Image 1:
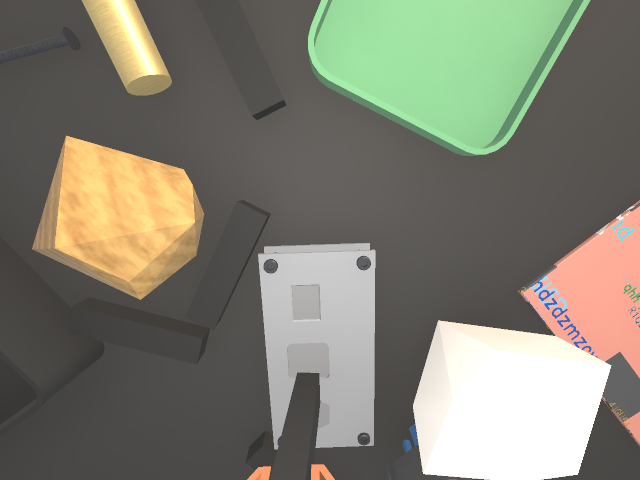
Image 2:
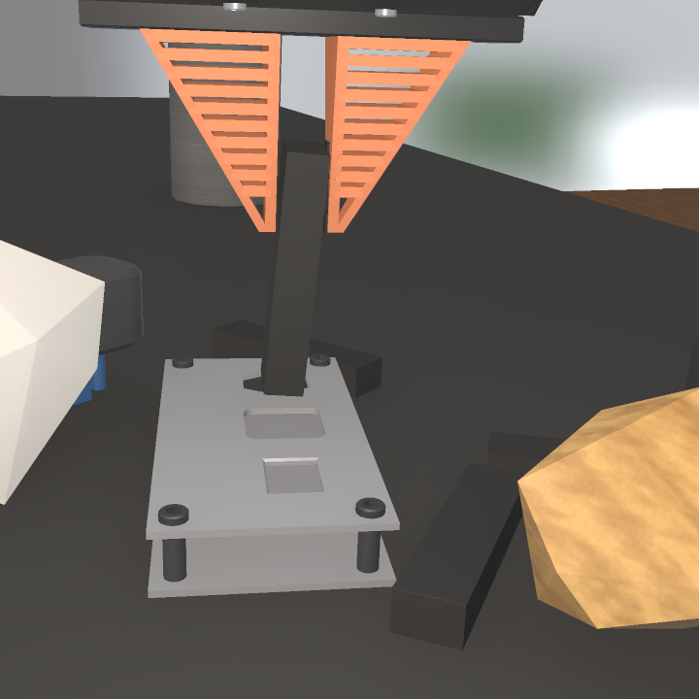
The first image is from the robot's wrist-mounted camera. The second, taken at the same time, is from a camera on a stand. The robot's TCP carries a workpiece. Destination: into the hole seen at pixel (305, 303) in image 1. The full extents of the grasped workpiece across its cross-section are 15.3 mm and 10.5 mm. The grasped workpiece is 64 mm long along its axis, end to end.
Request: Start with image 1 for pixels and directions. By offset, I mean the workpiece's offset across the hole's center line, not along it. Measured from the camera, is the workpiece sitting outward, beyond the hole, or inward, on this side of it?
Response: Outward
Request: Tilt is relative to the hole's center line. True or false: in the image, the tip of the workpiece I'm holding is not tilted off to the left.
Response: True
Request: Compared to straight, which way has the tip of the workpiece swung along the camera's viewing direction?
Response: Away from the camera
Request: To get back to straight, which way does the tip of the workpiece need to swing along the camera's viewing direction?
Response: Toward the camera
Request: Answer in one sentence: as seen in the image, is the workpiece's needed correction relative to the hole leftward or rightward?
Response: Its needed correction is leftward.
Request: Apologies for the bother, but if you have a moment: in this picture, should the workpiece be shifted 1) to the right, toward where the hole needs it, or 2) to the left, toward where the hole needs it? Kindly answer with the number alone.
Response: 2
